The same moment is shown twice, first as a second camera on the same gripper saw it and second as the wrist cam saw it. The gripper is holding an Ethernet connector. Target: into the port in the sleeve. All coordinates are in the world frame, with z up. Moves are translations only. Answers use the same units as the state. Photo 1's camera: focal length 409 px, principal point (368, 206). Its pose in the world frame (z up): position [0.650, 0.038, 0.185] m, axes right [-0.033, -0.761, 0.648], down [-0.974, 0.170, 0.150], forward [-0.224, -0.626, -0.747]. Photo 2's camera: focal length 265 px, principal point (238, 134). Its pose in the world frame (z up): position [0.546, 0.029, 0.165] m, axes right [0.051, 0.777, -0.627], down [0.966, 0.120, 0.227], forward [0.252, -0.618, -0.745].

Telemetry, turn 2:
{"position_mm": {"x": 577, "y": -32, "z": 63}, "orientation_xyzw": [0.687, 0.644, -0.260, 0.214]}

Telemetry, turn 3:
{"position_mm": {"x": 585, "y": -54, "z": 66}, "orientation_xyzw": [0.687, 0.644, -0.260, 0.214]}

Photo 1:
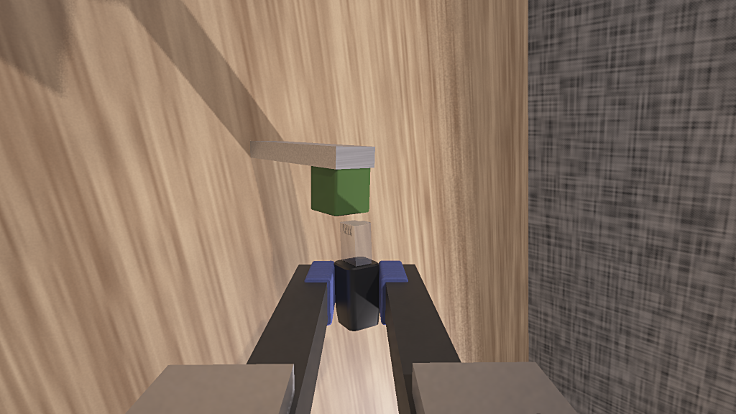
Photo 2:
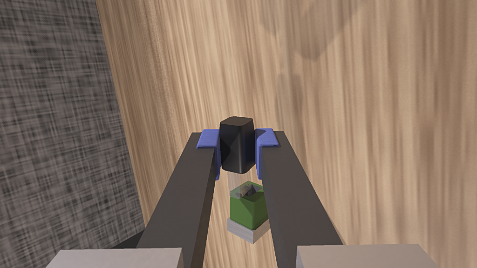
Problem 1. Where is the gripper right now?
{"x": 585, "y": -54, "z": 66}

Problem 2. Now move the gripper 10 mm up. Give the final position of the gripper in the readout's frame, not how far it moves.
{"x": 585, "y": -54, "z": 76}

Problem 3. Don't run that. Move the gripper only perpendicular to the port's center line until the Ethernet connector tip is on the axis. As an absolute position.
{"x": 585, "y": -54, "z": 56}

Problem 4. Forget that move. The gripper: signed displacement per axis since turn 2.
{"x": 8, "y": -22, "z": 3}
